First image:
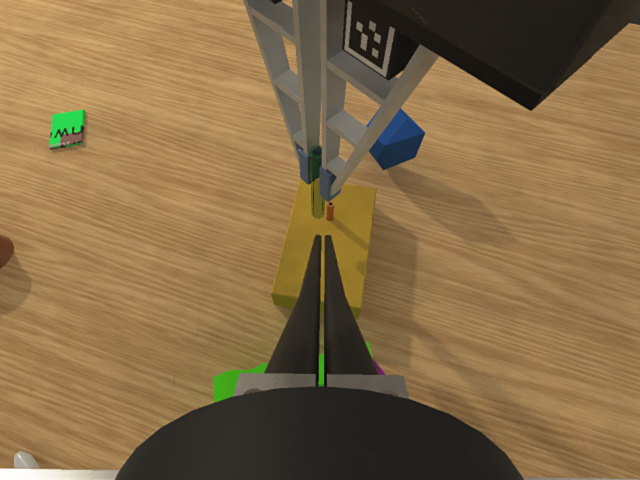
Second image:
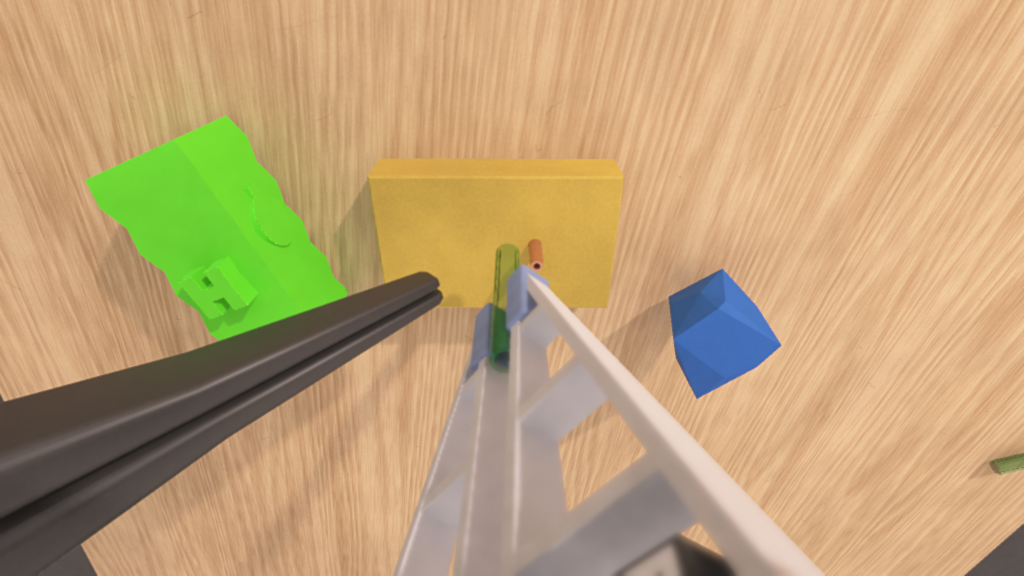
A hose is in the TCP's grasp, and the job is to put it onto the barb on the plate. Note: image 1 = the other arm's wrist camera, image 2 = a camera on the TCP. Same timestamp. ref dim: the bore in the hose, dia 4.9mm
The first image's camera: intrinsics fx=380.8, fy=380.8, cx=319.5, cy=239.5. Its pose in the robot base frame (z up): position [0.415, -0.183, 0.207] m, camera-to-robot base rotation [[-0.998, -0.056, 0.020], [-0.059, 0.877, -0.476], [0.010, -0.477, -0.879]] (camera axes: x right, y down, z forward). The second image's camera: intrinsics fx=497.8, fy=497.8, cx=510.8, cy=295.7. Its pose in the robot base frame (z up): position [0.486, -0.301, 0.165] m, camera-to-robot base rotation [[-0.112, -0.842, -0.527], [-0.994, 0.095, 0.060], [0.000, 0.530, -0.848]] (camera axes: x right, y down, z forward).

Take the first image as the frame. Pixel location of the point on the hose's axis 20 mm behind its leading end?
(318, 191)

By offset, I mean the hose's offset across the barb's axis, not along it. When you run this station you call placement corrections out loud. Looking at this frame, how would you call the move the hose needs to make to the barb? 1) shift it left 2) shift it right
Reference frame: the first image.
2

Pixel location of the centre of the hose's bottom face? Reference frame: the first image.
(317, 213)

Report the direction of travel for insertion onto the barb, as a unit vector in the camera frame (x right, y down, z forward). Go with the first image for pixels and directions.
[-0.01, 0.48, 0.88]

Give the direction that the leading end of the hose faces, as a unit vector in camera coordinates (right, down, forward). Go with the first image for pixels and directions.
[-0.01, 0.48, 0.88]

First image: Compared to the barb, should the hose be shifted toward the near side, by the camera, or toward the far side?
Toward the far side, 7.9 mm.

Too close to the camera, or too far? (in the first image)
Too close.

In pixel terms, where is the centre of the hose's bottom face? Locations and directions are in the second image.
(507, 253)

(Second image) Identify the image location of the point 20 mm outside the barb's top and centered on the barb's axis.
(540, 302)

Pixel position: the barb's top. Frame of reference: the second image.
(536, 266)

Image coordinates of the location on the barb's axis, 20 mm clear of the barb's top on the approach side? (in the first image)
(332, 181)

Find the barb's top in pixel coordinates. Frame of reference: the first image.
(330, 204)

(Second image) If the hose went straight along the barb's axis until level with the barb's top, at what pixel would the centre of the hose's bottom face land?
(507, 249)

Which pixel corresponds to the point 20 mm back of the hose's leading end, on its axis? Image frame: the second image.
(507, 289)

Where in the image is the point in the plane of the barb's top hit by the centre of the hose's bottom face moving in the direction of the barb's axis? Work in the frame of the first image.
(317, 215)

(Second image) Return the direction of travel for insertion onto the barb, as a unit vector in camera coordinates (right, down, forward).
[0.00, -0.53, 0.85]

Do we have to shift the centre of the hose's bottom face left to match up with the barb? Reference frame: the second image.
No

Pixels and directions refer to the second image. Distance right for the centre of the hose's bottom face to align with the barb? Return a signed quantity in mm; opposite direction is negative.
8.5
